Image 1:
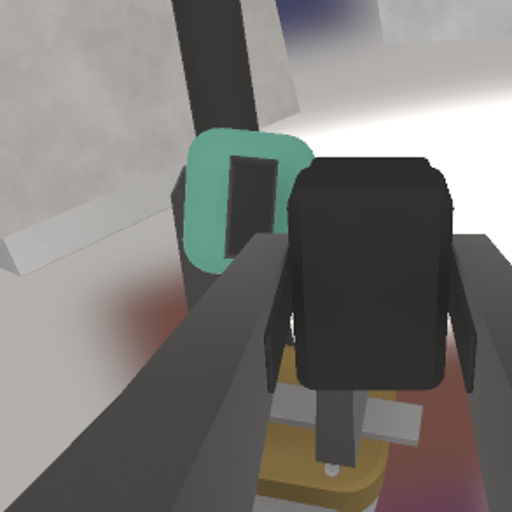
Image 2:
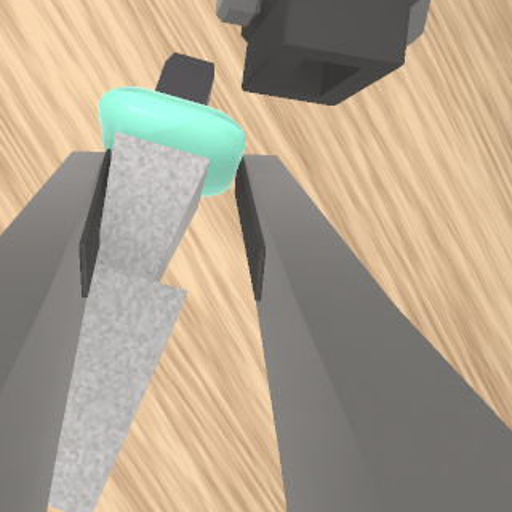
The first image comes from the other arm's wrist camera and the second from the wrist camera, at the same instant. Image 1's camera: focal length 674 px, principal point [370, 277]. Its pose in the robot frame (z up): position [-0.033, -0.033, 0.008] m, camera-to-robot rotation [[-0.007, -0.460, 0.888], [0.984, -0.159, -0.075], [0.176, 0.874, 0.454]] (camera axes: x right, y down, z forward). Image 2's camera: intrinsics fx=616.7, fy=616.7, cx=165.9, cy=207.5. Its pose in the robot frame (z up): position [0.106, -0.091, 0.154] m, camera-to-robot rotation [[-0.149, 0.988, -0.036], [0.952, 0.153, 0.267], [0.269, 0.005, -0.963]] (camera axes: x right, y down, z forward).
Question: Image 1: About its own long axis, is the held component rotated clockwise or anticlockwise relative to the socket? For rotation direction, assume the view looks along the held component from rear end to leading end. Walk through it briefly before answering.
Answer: Across its leading end, its midline runs from [231, 209] to [271, 213]
Matched to the socket, that would run from [231, 212] to [271, 210]
So it's rolled about 7° anticlockwise
Final answer: anticlockwise
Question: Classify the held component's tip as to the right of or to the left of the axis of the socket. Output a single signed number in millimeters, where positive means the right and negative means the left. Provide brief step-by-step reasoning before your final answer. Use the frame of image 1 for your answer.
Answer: Leading end at [251, 211], socket at [370, 239]
Gap along the axis ≈ 2.6 mm
Pushed straight in, it lands at [249, 216]
Its miss has a component of 123.6 px to the left
Scale that way ≈ 5.76 px/mm
Offset = 123.6 / 5.76 = 21.5 mm
Final answer: -21.5
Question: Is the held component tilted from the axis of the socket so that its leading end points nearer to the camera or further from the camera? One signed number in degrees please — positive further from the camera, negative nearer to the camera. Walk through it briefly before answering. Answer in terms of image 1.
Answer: Leading end at [251, 211]
50 mm back along its center line: [248, 191]
If it were straight, that would be at [284, 142]
The difference has a component of 53.2 px further from the camera
At about 3.91 px/mm, that's 53.2 / 3.91 = 13.6 mm
Its rear end leans asin(13.6 / 50) = 16° that way, so its leading end points nearer to the camera
Final answer: -16
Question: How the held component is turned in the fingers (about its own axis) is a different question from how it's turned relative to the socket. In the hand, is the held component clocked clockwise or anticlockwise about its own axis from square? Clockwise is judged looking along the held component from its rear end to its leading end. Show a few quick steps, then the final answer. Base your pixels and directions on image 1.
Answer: Across its leading end, its midline runs from [231, 209] to [271, 213]
Square in the fingers, that would run from [231, 209] to [271, 214]
So it's rolled about 2° clockwise
Final answer: clockwise
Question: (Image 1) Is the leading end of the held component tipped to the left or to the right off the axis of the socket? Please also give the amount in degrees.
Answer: 7 deg right
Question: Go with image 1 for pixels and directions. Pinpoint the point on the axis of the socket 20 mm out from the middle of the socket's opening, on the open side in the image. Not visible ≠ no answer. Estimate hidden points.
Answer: [370, 202]
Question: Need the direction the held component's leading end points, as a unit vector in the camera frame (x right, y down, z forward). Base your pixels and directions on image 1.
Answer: [0.18, 0.20, -0.96]
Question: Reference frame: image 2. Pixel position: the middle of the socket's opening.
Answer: [312, 79]
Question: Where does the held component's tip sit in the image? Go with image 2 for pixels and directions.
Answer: [191, 80]
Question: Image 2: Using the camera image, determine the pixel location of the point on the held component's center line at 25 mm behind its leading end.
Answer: [150, 205]
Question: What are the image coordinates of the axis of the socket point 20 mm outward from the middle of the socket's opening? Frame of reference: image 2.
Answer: [299, 190]
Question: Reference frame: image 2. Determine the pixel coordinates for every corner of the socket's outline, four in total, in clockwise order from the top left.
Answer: [271, 89], [304, 58], [361, 68], [319, 97]
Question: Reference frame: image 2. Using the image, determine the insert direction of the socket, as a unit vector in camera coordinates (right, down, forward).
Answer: [0.14, -0.99, 0.07]
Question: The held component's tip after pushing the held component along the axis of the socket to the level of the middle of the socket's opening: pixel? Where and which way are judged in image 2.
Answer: [193, 66]
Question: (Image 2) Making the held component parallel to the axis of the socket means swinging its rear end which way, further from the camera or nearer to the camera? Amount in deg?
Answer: 16 deg further
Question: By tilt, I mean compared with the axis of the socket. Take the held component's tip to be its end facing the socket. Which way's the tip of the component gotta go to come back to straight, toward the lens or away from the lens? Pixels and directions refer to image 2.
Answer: Toward
